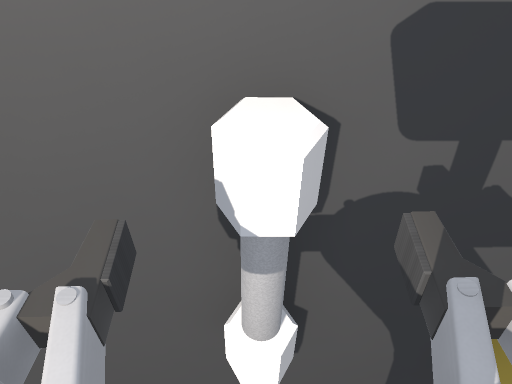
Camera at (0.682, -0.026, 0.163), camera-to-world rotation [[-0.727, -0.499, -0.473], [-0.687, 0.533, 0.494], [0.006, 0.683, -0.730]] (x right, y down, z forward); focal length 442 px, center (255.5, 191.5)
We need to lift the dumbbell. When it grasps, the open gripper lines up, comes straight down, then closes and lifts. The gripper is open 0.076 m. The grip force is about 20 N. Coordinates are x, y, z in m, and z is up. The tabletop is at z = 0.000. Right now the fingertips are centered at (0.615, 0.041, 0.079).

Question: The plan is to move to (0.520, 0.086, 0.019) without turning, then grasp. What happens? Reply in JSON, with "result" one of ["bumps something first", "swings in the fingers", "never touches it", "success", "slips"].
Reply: {"result": "bumps something first"}
